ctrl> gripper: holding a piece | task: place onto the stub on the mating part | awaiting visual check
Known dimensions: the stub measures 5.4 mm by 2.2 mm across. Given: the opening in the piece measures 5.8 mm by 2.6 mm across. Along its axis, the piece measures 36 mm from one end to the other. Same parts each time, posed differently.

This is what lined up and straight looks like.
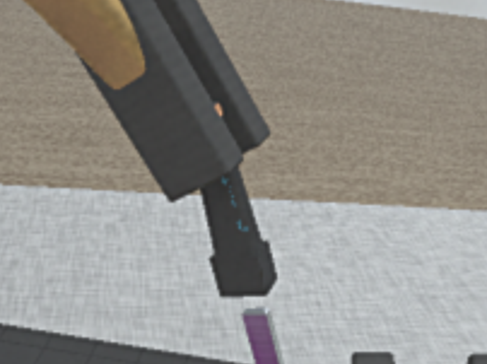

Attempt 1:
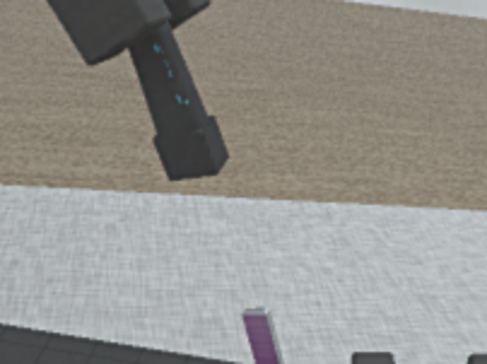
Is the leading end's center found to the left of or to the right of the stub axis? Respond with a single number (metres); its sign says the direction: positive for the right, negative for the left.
-0.003
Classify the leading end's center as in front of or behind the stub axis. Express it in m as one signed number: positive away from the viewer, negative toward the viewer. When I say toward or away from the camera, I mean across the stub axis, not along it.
0.002
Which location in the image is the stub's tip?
(254, 309)
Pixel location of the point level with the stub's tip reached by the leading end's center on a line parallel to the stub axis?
(238, 309)

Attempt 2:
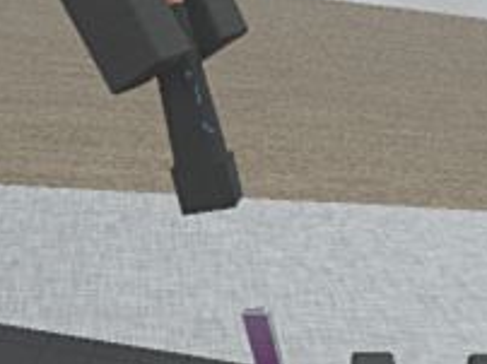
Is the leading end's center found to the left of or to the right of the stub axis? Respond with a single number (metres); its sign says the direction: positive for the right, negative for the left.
-0.002
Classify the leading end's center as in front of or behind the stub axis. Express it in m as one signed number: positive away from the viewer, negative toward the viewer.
-0.003
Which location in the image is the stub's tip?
(254, 309)
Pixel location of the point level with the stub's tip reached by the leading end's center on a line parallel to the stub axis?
(245, 320)

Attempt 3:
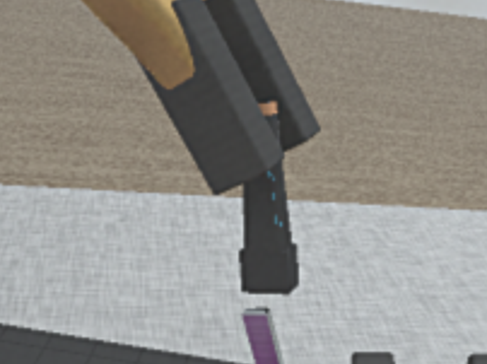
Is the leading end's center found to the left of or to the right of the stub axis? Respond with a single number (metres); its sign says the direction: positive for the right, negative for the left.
0.004
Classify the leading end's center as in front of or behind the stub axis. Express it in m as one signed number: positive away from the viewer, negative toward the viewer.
0.002
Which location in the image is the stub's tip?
(254, 309)
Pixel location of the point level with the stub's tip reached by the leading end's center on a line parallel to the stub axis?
(273, 300)

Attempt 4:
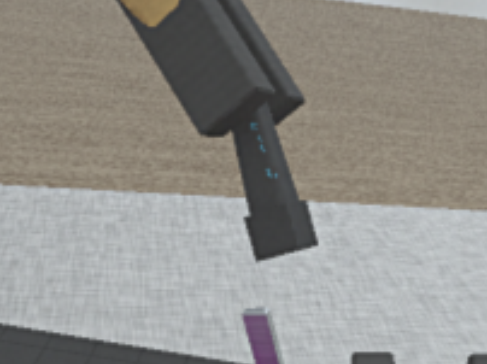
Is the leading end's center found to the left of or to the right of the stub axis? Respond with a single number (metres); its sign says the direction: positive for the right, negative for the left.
0.009
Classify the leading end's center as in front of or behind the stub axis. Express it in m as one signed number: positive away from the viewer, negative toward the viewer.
-0.007
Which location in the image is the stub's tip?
(254, 309)
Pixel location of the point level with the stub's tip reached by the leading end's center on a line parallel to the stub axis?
(301, 314)

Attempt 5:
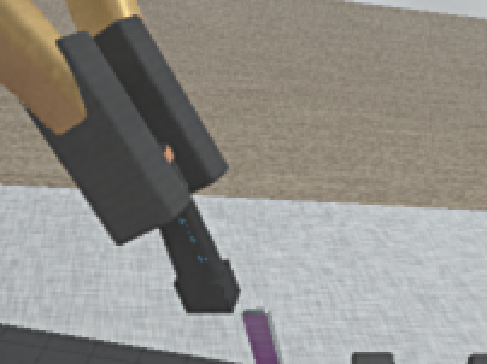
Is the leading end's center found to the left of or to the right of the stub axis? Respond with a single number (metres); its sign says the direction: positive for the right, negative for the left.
-0.007
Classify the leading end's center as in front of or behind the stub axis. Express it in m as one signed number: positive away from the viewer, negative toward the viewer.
0.004
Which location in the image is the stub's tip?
(254, 309)
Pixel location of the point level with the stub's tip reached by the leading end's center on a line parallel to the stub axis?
(216, 310)

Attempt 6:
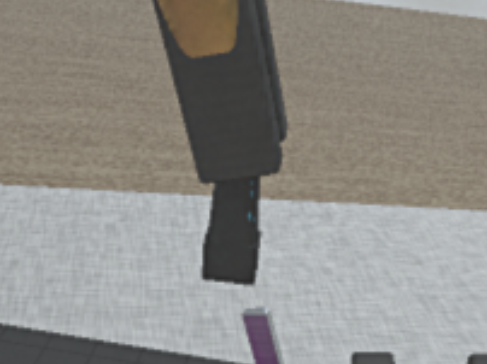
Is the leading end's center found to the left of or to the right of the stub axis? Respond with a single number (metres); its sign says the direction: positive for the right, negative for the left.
-0.003
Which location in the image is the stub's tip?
(254, 309)
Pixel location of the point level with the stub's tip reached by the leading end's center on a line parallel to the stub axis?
(240, 312)

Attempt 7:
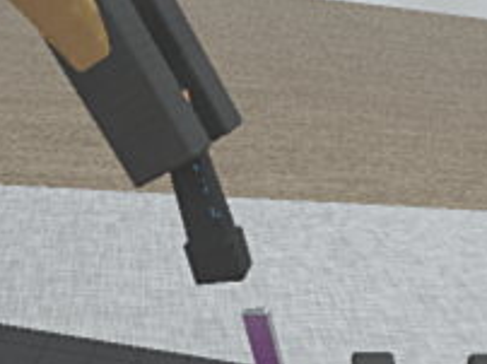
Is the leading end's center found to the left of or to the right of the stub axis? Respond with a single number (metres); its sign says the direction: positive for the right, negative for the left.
-0.004
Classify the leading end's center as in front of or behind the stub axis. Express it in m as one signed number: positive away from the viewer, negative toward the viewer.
0.002
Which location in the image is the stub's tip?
(254, 309)
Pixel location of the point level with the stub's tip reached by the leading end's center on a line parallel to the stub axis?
(235, 311)
